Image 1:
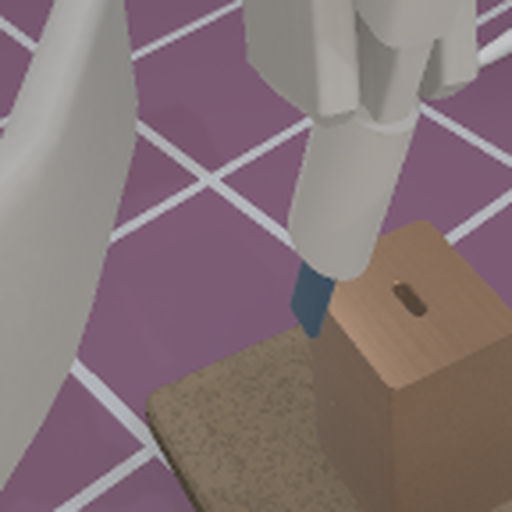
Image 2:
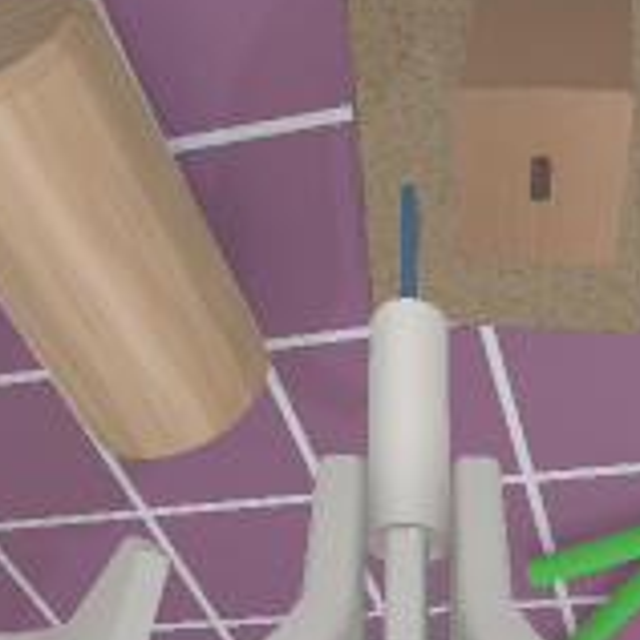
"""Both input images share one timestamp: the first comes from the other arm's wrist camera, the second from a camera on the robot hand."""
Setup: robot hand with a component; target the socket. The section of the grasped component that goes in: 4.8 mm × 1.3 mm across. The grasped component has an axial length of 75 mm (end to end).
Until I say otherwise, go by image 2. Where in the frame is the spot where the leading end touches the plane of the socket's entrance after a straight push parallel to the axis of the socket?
(414, 176)
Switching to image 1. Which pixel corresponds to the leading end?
(304, 319)
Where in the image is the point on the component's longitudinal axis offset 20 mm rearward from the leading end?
(340, 199)
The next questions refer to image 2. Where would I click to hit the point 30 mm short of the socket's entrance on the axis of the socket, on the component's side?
(524, 402)
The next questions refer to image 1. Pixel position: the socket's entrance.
(410, 298)
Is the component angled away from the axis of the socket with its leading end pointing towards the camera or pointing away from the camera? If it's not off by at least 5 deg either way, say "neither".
Away
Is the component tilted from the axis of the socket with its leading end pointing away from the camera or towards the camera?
Away
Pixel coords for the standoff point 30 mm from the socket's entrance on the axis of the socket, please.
(404, 63)
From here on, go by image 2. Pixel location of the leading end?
(409, 199)
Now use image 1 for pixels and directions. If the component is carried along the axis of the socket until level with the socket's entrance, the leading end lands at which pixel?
(306, 345)
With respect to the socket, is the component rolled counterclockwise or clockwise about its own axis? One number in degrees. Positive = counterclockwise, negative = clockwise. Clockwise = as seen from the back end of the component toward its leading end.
2
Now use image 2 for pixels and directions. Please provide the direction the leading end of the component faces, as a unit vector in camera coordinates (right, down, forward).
[0.01, -0.92, 0.40]
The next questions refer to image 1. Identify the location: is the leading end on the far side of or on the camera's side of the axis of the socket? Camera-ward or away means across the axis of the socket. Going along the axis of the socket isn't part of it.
Camera's side
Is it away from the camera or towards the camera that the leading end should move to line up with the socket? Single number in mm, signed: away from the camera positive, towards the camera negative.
5.5
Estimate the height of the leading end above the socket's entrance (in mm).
3.7
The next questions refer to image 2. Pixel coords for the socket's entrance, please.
(540, 181)
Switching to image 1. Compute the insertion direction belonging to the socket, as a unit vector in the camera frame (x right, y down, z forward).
[0.02, 0.82, 0.57]
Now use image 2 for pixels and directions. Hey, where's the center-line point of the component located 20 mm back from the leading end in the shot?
(408, 385)
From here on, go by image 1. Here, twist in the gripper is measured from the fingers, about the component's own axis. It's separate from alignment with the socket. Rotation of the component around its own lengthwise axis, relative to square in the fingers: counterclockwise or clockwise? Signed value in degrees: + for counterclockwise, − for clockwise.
5
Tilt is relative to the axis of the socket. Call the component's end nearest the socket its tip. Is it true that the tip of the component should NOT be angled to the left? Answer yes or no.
yes
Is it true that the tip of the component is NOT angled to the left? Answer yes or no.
no
